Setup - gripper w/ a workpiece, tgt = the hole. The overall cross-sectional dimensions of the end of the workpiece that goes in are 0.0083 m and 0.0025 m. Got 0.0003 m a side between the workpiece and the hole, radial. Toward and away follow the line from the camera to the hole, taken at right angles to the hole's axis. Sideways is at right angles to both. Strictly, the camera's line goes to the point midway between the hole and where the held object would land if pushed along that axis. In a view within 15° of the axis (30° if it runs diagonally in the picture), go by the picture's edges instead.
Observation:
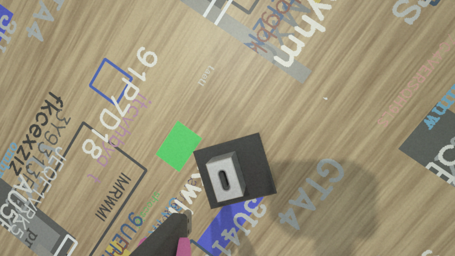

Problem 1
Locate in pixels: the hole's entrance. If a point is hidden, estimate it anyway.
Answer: (224, 180)
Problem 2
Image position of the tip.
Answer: (188, 221)
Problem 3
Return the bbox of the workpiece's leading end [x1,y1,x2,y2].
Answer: [184, 209, 192, 233]
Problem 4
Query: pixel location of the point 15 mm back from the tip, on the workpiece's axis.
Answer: (167, 246)
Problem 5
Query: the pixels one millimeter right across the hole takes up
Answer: 2.4
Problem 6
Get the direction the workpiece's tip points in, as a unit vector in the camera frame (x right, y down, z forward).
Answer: [0.21, -0.07, 0.97]
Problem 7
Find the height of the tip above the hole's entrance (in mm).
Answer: 26.1 mm
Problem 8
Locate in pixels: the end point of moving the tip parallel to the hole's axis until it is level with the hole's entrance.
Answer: (207, 192)
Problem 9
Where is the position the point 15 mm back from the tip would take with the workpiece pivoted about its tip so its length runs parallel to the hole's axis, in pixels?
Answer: (171, 247)
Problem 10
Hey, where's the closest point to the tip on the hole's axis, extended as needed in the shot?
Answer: (210, 205)
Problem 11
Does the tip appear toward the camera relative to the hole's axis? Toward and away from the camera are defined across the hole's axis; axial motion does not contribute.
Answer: No
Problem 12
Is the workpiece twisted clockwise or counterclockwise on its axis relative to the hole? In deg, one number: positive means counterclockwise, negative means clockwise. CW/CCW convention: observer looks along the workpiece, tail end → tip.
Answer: -18
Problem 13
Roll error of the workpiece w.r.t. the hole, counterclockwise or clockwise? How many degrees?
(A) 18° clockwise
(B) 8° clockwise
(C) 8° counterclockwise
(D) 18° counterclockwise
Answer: A
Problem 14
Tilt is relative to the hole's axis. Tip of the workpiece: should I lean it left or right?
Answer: Left.
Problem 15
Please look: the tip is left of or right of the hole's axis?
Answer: Left
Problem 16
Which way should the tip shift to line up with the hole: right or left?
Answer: Right
